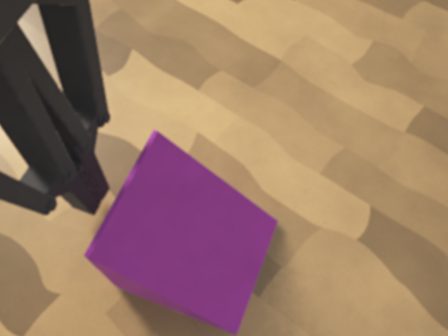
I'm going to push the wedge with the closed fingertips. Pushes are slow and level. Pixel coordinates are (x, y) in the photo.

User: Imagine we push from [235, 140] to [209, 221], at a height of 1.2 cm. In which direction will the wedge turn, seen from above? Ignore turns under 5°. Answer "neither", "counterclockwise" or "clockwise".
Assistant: clockwise
